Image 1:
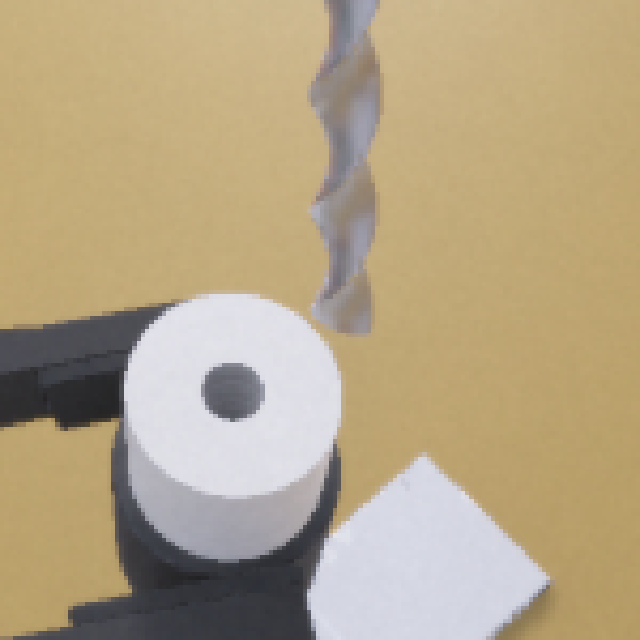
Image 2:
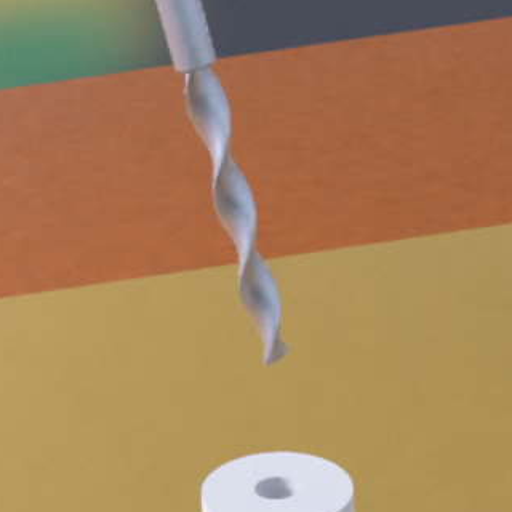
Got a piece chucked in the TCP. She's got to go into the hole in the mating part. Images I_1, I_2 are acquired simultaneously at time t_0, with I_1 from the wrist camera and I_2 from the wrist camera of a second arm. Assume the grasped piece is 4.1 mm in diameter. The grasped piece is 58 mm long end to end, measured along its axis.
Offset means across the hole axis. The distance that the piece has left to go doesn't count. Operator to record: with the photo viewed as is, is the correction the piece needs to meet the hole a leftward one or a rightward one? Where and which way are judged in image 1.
Leftward
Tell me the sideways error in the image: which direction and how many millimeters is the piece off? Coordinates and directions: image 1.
Right, 6.6 mm
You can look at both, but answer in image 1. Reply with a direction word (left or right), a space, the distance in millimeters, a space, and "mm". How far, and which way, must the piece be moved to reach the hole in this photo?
left 6.6 mm
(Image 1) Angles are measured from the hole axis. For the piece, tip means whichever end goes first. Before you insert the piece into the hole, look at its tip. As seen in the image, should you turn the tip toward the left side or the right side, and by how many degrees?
The left side, 6 degrees
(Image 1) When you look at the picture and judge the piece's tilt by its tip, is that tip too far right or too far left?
The tip is too far right.
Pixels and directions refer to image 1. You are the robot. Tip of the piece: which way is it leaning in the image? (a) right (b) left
a
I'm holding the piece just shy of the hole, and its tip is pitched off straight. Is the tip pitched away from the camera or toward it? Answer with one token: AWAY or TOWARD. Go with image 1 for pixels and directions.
TOWARD
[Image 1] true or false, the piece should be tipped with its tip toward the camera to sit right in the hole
false
